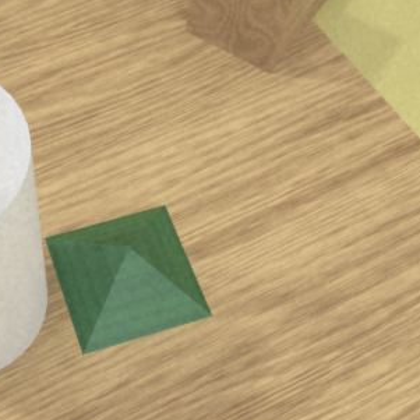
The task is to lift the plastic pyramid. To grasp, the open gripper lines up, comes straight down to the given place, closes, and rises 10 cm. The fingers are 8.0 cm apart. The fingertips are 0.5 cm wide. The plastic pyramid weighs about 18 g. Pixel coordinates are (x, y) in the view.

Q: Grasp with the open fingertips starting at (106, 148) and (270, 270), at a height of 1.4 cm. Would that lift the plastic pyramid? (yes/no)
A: no
